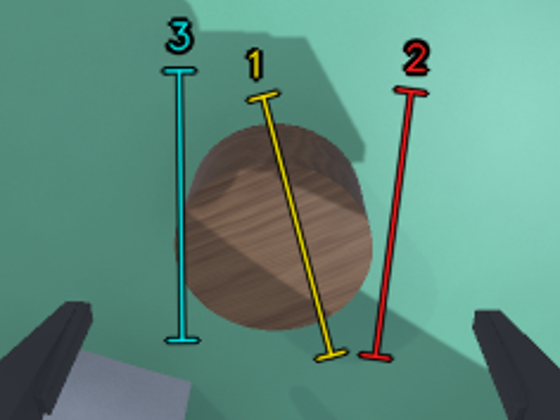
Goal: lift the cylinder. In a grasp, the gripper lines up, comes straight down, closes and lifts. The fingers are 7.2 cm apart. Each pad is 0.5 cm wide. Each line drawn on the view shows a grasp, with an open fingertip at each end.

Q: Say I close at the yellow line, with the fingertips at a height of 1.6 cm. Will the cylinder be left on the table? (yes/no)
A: no
